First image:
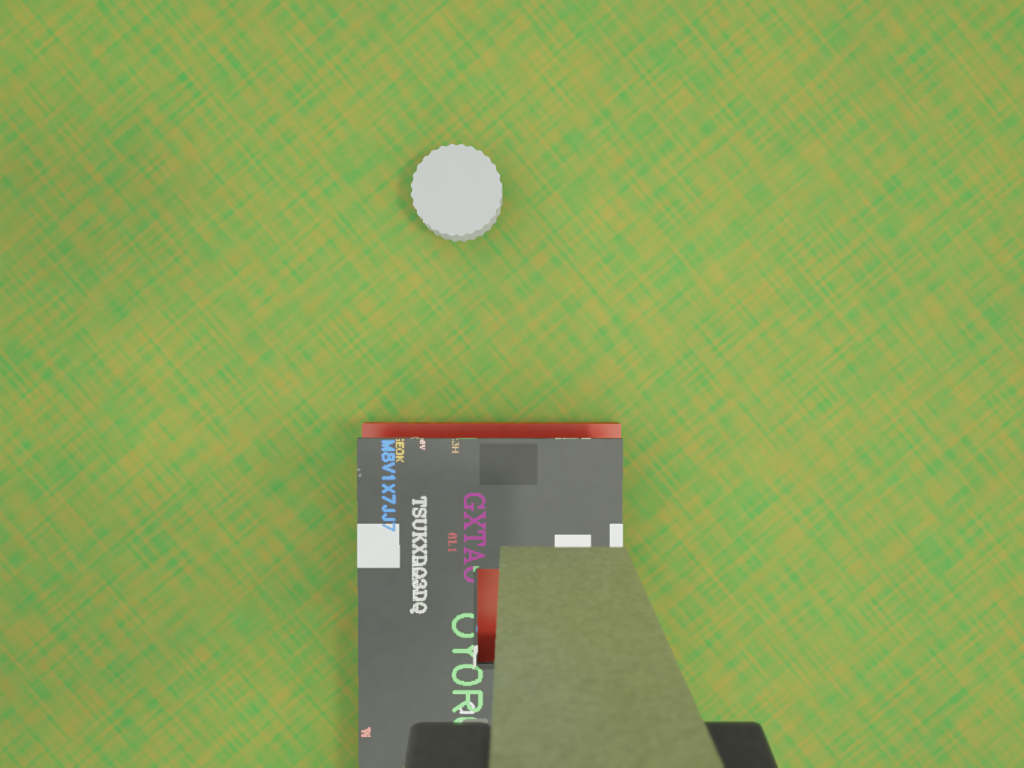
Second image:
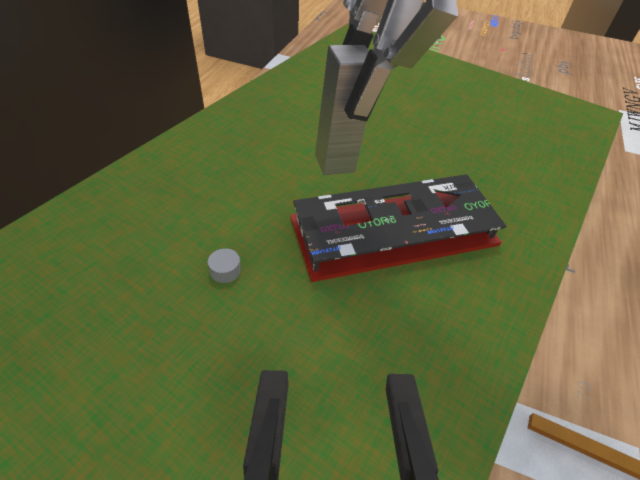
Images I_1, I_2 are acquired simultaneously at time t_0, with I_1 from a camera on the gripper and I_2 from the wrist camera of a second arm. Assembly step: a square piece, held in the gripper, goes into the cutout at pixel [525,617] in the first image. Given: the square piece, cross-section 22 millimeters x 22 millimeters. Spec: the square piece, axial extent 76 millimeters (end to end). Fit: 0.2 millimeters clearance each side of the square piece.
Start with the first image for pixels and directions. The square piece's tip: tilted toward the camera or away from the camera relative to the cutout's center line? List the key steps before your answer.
If it were straight, the square piece would be seen about 18° from end-on
It's seen about 22° from end-on
Its tail end leans 22 - 18 = 4° away from the camera, so its tip points toward the camera
Answer: toward
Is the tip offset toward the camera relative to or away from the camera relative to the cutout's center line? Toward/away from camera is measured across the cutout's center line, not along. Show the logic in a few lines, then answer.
The first image: tip at [562, 605], cutout at [525, 617]
The second image: tip at [334, 164], cutout at [354, 212]
Let g be the gap along the axis, d the offset away from the first image's camera, and s the offset to the right in the first image
s ≈ 7.6 mm
In the first image it looks -1.7 mm out along the axis: 0.32 g + 0.94 d - 0.06 s = -1.7
In the second image it looks 30.0 mm out along the axis: 0.72 g + 0.37 d + 0.59 s = 30.0
Solving: g = 43.8 mm, d = -16.2 mm
Answer: toward
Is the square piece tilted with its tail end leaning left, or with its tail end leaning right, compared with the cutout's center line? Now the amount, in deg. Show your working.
Tip at [562, 605]
30 mm back along its center line: [574, 685]
If it were straight, that would be at [576, 673]
The difference has a component of 2.7 px left
At about 7.06 px/mm, that's 2.7 / 7.06 = 0.4 mm
Its tail end leans asin(0.4 / 30) = 1° that way, so its tip points right
Answer: 1° left
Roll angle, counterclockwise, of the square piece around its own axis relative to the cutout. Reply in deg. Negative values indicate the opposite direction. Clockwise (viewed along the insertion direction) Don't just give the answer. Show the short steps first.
Across its tip, its midline runs from [504, 605] to [620, 605]
Matched to the cutout, that would run from [504, 605] to [620, 605]
So it's rolled about 0°
Answer: 0
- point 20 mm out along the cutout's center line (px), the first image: [527, 650]
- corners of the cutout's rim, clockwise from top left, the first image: [477, 570], [574, 569], [573, 665], [477, 665]
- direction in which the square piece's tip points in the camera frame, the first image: [0.00, -0.10, 1.00]
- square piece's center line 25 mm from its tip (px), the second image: [339, 132]
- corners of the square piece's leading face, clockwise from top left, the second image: [315, 156], [344, 153], [353, 172], [324, 175]
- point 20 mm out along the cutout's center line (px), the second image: [357, 192]
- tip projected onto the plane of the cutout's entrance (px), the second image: [330, 210]
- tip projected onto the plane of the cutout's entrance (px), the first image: [549, 544]
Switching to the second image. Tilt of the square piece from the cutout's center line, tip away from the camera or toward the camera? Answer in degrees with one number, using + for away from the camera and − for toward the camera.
-1
